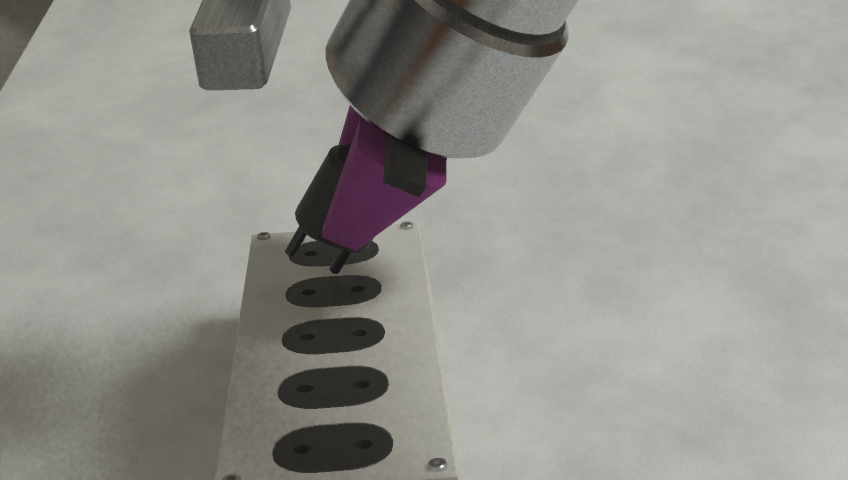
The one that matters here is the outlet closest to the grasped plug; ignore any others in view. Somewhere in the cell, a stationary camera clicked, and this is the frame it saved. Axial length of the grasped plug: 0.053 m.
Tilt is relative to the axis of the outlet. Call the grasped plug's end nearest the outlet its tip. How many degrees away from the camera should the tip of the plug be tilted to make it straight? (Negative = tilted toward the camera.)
-22°
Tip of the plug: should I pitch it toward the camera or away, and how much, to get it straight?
Toward, 22°
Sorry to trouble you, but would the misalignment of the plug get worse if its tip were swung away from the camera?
Yes
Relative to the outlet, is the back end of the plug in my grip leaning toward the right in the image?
Yes
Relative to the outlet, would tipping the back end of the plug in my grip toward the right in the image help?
No
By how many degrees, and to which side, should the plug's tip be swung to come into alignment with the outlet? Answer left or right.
28 degrees, right
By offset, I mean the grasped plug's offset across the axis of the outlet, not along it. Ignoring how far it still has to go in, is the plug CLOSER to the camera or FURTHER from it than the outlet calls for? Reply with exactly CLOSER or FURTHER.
FURTHER
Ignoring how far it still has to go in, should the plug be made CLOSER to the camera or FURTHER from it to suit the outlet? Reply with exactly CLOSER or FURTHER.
CLOSER
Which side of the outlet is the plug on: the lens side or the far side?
the far side
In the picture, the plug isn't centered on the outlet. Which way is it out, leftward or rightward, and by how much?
Leftward, 7.5 mm
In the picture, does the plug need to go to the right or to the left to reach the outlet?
It needs to go to the right.
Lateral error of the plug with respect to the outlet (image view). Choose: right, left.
Left
